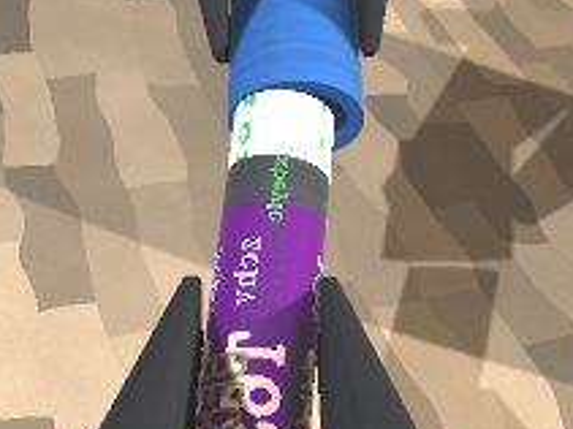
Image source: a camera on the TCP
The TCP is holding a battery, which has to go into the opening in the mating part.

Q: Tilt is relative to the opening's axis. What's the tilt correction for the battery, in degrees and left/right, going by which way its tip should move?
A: 5° left
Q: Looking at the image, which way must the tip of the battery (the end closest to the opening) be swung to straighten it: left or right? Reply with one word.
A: left
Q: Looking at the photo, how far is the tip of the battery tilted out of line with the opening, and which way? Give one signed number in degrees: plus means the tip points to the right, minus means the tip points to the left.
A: 5°
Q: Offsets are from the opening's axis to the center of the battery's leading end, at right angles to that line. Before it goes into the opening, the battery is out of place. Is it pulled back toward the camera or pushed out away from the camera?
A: Pulled back
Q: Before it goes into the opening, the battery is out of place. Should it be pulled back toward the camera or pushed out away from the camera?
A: Pushed out
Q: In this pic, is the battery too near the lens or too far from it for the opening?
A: Too near
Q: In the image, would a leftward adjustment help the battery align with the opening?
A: No
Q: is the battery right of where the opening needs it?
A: no
